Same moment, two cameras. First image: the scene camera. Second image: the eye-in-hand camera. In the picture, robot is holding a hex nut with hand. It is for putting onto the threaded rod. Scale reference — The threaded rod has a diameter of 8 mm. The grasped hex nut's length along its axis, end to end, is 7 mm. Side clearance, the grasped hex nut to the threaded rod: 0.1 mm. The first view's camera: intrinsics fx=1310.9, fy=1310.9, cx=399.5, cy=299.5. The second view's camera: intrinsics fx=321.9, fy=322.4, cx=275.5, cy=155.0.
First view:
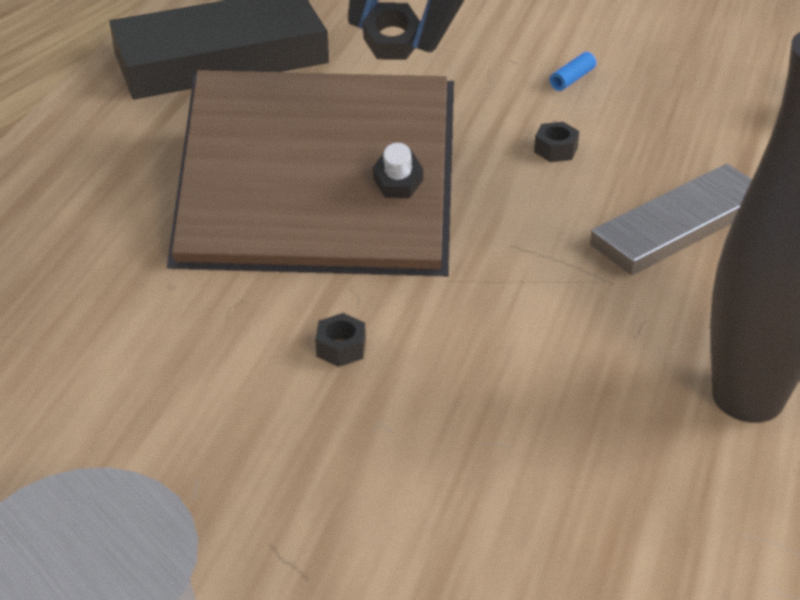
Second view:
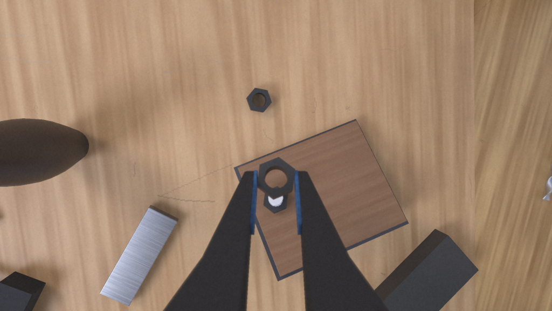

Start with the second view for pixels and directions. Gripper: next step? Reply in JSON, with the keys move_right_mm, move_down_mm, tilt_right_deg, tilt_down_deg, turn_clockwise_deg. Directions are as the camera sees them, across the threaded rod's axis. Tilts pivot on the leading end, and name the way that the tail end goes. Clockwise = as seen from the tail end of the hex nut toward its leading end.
{"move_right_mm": 0.0, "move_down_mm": 0.0, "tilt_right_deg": 0, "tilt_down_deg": 0, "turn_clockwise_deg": 0}
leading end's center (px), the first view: (392, 40)
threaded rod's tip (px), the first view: (397, 153)
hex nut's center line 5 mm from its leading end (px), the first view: (392, 27)
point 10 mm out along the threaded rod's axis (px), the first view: (396, 133)
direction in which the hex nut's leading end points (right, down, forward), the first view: [0.02, 0.46, 0.89]
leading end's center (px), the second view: (276, 180)
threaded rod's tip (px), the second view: (275, 197)
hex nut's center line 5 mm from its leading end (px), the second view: (276, 177)
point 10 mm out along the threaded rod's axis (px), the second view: (275, 195)
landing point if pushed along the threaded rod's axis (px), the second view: (275, 197)
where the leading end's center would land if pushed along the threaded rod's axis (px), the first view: (397, 153)
